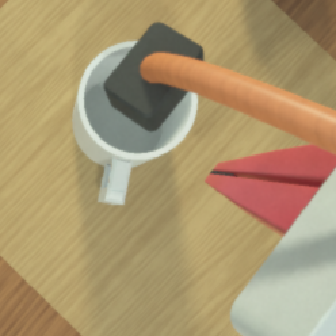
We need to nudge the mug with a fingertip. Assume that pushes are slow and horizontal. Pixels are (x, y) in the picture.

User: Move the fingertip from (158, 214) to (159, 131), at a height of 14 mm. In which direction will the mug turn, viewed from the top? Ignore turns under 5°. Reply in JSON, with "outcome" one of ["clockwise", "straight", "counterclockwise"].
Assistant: {"outcome": "counterclockwise"}
